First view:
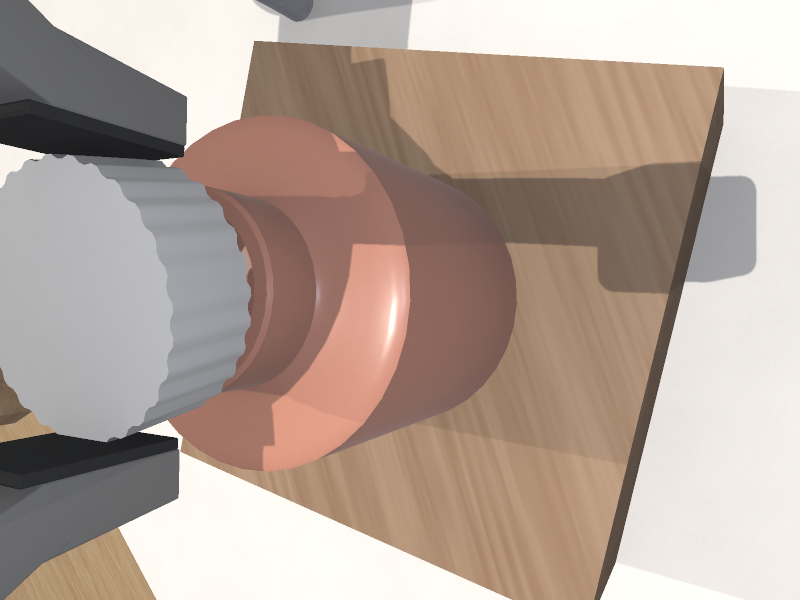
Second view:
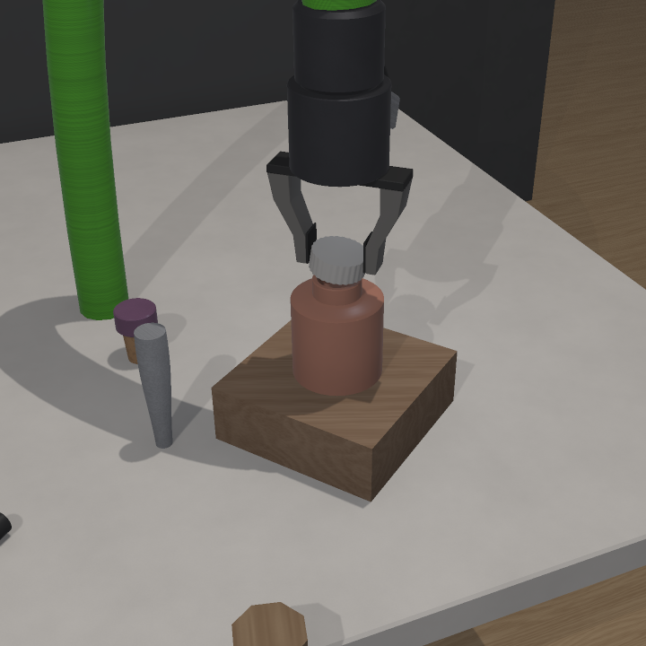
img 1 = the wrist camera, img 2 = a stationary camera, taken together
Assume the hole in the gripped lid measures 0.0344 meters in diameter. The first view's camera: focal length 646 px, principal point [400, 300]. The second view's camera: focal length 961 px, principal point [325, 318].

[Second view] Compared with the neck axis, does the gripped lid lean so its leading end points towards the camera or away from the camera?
away

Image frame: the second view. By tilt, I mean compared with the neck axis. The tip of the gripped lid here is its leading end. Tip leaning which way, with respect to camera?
Away from the camera.

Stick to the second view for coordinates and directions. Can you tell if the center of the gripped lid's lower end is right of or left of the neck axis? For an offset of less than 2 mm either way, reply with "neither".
neither

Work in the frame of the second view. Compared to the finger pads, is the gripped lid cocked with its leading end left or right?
left
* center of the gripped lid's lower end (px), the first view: [150, 289]
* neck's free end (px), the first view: [185, 290]
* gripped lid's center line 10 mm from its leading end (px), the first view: [92, 298]
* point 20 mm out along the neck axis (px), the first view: [72, 286]
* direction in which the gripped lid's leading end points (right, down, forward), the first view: [0.45, -0.14, 0.88]
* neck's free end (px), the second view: [337, 277]
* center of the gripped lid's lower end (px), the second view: [336, 268]
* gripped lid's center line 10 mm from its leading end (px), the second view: [339, 256]
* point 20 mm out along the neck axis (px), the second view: [337, 251]
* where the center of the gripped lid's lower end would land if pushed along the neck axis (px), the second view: [337, 277]
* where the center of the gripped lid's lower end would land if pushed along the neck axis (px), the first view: [184, 290]
